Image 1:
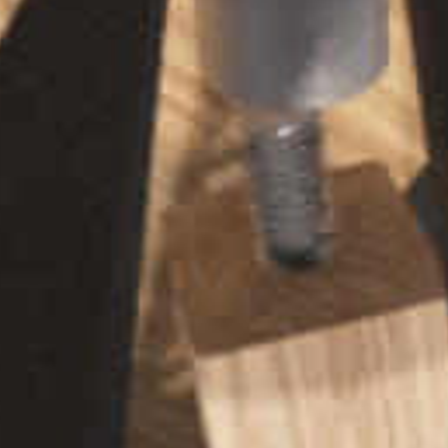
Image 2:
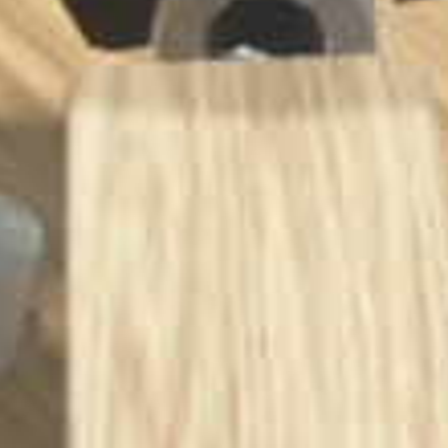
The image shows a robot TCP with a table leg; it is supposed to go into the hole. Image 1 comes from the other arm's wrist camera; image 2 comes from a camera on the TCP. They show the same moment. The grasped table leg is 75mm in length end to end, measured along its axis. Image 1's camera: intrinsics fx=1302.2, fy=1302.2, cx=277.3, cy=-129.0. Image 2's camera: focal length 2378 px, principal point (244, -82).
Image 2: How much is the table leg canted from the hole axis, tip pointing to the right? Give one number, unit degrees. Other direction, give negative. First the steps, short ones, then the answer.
Tip at (241, 93)
30 mm back along its center line: (263, 341)
If it were straight, that would be at (236, 362)
The difference has a component of 26.4 px to the right
At about 15.82 px/mm, that's 26.4 / 15.82 = 1.7 mm
Its tail end leans asin(1.7 / 30) = 3° that way, so its tip points to the left
So: -3
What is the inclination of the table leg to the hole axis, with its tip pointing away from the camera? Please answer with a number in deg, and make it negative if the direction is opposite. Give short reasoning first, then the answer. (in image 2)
If it were straight, the table leg would be seen about 35° from end-on
It's seen about 31° from end-on
Its tail end leans 35 - 31 = 4° nearer to the camera, so its tip points further from the camera
So: 4
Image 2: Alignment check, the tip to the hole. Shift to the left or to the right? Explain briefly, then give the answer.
Tip at (241, 93), hole at (265, 47)
Gap along the axis ≈ 5.0 mm
Pushed straight in, it lands at (242, 55)
Its miss has a component of 22.3 px to the left
Scale that way ≈ 13.16 px/mm
Offset = 22.3 / 13.16 = 1.7 mm
So: Right
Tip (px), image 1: (277, 107)
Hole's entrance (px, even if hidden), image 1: (294, 61)
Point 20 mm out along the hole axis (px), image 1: (305, 242)
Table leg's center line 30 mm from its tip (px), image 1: (314, 370)
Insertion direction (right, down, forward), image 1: [-0.06, -0.92, -0.38]
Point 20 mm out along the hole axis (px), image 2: (264, 208)
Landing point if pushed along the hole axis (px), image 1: (274, 60)
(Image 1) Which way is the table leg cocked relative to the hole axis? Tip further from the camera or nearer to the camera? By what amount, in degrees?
Further, 2°
